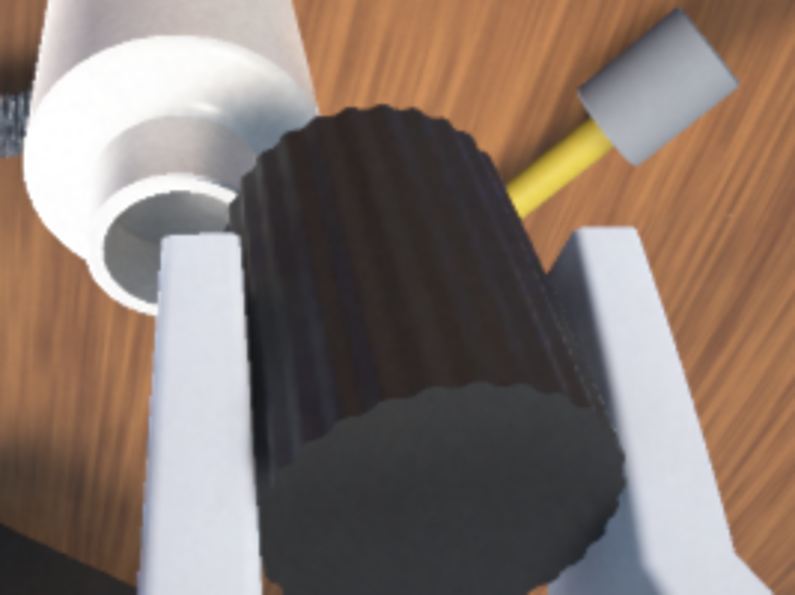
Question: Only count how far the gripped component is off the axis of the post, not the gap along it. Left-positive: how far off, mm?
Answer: -15.8 mm
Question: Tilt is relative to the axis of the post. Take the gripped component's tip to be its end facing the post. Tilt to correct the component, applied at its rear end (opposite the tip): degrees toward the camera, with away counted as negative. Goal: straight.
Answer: -4°
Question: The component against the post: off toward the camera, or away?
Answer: toward the camera
